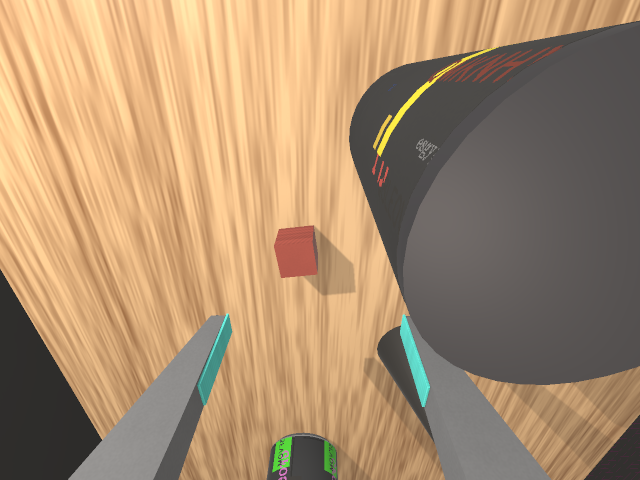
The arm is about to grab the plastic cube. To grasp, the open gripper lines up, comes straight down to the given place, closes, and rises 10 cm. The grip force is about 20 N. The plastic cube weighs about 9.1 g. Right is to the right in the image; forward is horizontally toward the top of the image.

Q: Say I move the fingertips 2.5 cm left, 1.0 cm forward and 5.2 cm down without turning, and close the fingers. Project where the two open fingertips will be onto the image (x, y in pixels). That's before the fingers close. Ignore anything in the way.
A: [209, 246] and [339, 246]

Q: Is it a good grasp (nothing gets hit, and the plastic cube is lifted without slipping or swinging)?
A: Yes.
